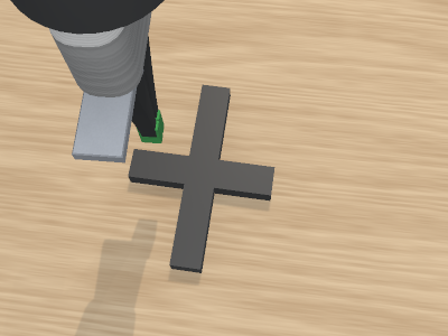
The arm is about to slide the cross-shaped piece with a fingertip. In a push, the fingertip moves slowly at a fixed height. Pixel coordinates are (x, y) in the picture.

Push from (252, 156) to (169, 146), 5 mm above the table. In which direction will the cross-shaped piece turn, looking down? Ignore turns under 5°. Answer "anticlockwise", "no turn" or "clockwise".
anticlockwise
